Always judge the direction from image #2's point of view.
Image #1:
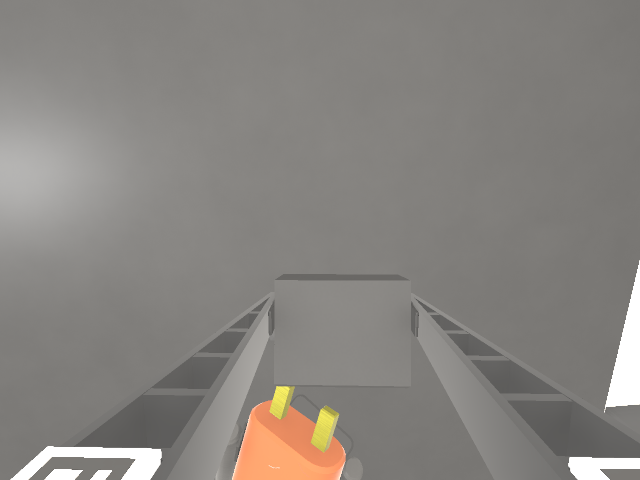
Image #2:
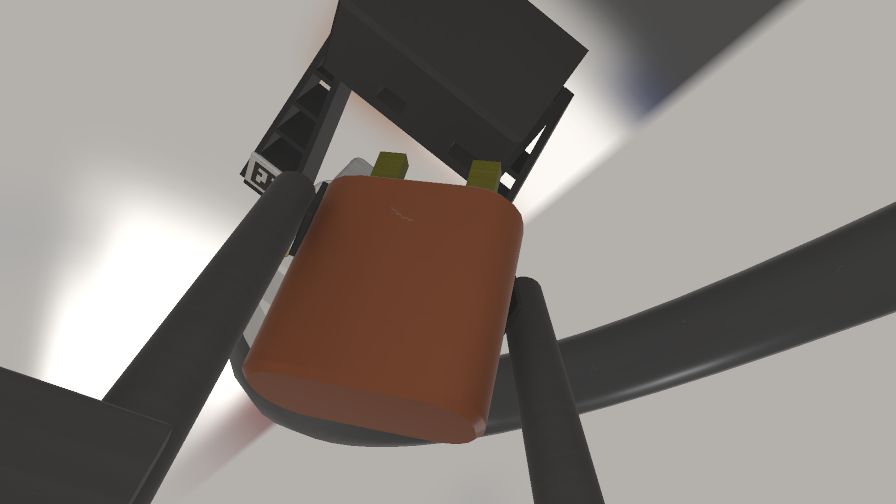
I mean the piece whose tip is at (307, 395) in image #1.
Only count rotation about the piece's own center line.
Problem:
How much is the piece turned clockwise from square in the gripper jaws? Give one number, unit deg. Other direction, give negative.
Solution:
-30

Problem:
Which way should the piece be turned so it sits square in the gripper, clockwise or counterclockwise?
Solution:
clockwise
